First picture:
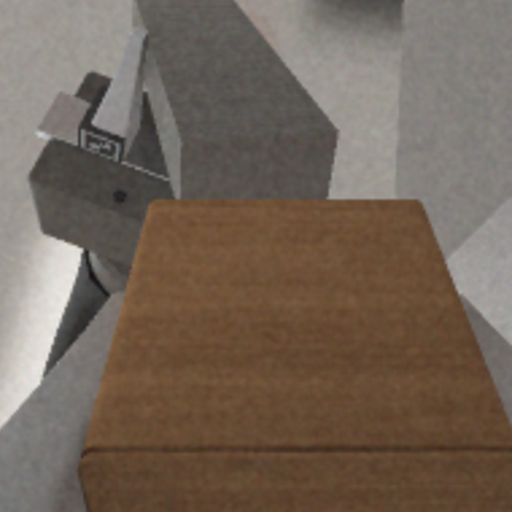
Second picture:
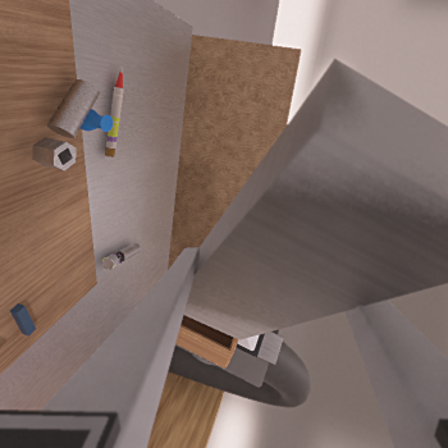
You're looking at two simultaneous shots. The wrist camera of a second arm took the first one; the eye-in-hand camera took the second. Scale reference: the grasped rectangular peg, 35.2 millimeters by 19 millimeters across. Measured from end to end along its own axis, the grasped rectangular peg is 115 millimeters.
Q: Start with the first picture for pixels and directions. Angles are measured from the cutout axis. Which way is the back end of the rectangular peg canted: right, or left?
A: It's canted left.
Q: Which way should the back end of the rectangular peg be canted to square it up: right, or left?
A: It should be canted right.
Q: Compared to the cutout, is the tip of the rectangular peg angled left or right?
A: Right.
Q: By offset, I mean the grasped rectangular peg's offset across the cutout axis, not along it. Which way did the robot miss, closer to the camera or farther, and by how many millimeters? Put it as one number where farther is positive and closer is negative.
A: +3.6 mm
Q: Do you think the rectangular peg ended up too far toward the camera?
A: No
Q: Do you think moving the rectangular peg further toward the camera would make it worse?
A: No
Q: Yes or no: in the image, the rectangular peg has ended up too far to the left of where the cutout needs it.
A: Yes
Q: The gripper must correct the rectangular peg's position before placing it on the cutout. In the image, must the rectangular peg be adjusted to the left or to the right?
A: To the right
